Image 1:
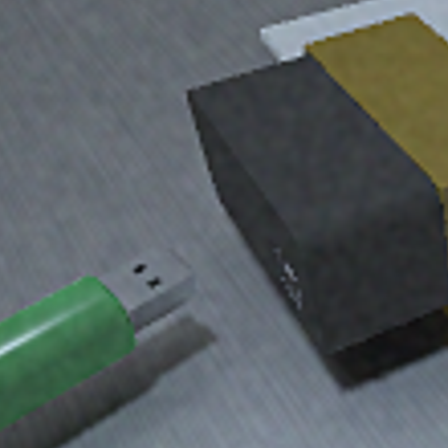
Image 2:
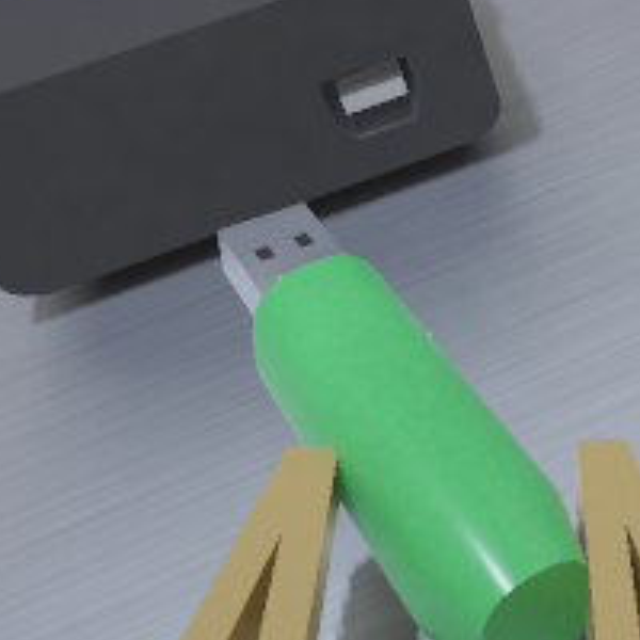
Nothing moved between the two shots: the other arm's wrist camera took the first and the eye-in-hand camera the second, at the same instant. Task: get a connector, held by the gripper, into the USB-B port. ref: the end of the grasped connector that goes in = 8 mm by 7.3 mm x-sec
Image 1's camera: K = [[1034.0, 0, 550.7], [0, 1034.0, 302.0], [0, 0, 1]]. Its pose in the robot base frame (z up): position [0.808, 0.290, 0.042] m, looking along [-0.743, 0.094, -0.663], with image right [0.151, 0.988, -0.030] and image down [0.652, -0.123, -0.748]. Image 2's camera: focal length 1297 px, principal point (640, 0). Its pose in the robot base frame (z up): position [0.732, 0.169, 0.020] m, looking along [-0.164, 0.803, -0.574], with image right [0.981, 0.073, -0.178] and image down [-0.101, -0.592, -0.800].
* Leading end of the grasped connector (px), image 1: (181, 273)
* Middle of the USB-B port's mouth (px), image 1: (287, 277)
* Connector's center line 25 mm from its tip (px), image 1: (31, 358)
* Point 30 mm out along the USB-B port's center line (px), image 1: (85, 355)
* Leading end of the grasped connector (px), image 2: (264, 248)
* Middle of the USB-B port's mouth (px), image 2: (375, 100)
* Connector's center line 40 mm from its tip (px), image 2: (477, 541)
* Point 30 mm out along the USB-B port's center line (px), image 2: (433, 308)
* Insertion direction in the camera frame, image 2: [-0.32, -0.50, 0.80]
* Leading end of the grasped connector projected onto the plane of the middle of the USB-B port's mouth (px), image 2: (252, 163)
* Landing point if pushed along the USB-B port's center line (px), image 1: (260, 244)
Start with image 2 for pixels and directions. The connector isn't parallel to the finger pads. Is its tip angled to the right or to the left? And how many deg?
Left, 29.7°
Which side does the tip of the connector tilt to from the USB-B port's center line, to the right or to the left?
Left
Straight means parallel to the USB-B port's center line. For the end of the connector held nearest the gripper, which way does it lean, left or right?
right
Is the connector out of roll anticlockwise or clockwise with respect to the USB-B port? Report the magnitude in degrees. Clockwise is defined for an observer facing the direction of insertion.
Clockwise, 15.0°
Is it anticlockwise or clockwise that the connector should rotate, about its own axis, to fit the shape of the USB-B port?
Anticlockwise
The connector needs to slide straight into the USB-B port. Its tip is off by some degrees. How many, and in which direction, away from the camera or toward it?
4.1 degrees, away from the camera.
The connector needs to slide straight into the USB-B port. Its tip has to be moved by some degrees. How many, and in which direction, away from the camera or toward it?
4.1 degrees, toward the camera.
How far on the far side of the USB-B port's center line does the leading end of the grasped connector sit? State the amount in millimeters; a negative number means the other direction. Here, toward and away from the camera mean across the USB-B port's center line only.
4.4
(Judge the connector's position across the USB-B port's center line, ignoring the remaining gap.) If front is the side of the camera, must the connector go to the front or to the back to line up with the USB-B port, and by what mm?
To the front, 4.4 mm.
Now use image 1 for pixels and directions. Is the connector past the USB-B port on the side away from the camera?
Yes
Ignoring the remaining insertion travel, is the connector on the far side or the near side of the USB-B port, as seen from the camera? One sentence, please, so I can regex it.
It is on the far side.
